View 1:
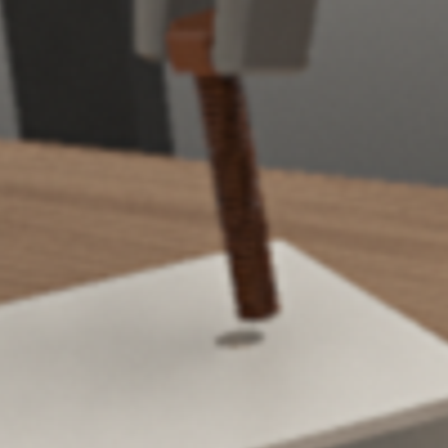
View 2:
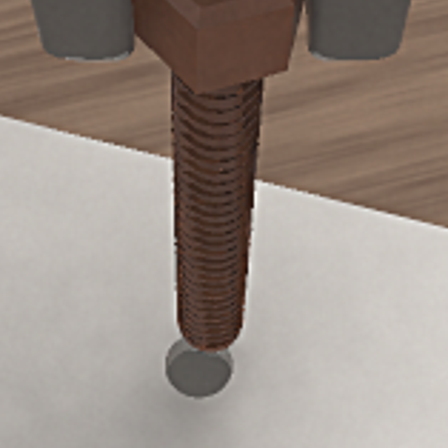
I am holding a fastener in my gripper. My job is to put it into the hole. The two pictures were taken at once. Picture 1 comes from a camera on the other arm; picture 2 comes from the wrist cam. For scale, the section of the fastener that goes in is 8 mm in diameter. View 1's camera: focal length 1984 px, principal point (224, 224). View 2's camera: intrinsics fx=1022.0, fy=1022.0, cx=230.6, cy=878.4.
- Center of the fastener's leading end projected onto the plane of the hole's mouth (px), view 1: (261, 334)

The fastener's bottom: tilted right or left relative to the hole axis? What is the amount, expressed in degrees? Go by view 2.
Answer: 1 deg left

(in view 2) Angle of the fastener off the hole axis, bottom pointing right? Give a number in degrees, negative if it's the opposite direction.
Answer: -1
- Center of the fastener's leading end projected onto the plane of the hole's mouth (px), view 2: (210, 340)
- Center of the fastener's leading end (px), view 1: (258, 313)
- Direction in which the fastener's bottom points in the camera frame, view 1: [0.16, 0.92, 0.36]

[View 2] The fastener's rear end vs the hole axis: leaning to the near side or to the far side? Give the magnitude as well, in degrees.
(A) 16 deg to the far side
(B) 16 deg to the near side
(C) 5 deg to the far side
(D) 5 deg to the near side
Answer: D
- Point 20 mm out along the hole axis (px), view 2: (195, 248)
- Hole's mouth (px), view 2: (198, 365)

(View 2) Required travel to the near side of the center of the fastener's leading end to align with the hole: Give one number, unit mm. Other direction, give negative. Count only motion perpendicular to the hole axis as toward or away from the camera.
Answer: 3.3

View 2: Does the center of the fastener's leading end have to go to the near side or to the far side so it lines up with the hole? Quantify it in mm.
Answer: 3.3 mm to the near side
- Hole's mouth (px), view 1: (239, 338)
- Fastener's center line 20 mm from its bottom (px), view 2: (213, 207)

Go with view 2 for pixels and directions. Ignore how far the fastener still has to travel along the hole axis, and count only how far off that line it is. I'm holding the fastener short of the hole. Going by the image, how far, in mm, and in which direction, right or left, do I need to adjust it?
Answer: 1.5 mm, left

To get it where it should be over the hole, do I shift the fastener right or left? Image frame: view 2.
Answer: left
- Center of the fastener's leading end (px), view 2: (210, 321)
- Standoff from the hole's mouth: 3.6 mm
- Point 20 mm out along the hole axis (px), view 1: (226, 221)
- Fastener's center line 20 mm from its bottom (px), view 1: (239, 199)

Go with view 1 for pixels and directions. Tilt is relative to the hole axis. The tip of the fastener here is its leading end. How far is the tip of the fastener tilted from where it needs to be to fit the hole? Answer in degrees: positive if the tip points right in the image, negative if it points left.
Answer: +3°

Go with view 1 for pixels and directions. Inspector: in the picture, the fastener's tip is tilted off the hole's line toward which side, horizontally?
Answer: Right
